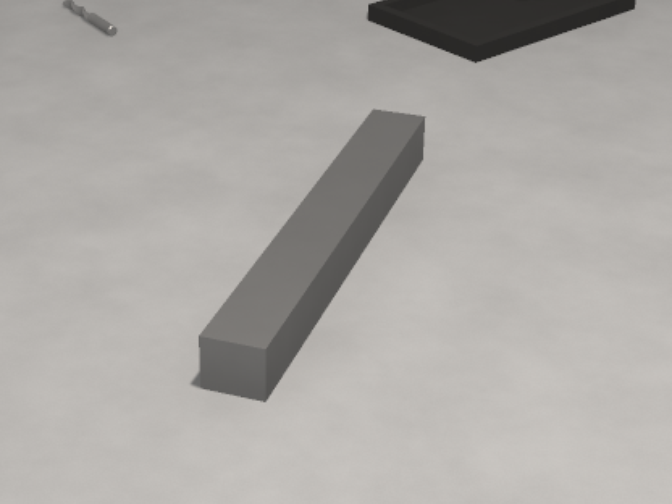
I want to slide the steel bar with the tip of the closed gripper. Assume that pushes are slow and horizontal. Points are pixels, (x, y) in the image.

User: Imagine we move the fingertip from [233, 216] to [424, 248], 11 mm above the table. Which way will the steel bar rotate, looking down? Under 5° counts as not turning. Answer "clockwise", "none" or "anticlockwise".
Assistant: clockwise
